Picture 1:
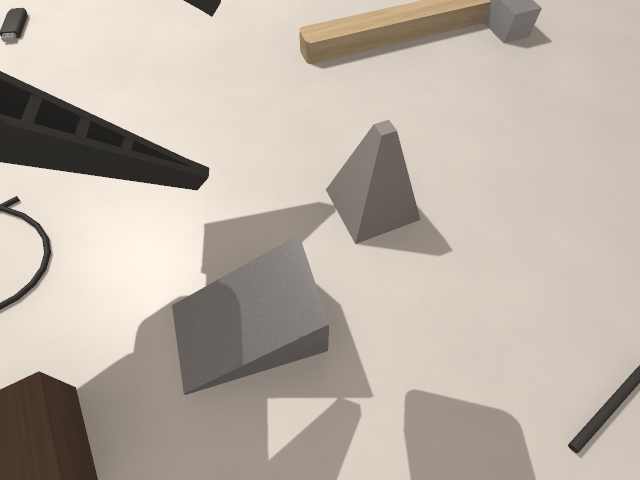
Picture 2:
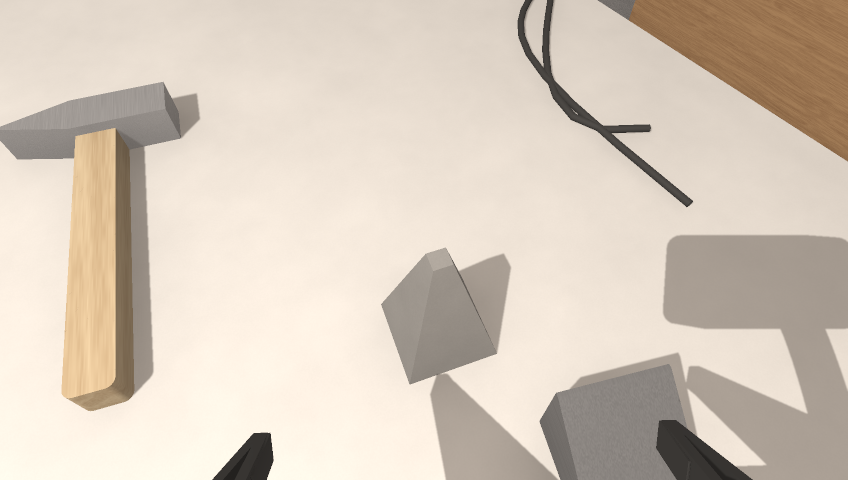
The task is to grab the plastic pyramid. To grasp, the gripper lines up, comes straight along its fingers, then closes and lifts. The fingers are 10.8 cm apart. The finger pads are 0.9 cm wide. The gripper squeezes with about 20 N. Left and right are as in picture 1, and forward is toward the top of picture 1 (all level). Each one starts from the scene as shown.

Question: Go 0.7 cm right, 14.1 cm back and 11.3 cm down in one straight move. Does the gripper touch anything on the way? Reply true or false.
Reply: true

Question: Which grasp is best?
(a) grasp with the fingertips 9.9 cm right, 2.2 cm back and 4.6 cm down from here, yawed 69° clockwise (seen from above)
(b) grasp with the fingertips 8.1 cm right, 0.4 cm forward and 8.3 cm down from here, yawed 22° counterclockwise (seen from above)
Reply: (b)

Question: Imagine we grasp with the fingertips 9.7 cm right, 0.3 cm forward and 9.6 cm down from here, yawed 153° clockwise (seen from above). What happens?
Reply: It's held firmly, and lifts cleanly.

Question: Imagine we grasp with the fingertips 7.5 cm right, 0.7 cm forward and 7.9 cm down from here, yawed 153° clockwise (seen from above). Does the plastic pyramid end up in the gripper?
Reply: Yes

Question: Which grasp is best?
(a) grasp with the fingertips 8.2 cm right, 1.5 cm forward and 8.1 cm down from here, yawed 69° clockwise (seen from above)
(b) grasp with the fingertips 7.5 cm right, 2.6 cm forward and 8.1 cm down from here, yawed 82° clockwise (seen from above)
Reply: (a)

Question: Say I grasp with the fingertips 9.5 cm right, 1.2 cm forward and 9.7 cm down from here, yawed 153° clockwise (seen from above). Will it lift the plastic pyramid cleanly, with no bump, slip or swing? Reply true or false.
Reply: true

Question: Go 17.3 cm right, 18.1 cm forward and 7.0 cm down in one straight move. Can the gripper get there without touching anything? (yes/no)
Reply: yes

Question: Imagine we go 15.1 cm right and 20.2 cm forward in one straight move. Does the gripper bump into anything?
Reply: No.

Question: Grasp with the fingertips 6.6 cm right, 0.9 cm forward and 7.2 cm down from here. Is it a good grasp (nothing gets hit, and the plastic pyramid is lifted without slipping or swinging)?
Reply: No

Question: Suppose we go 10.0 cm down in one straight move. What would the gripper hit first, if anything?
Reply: The solid steel wedge
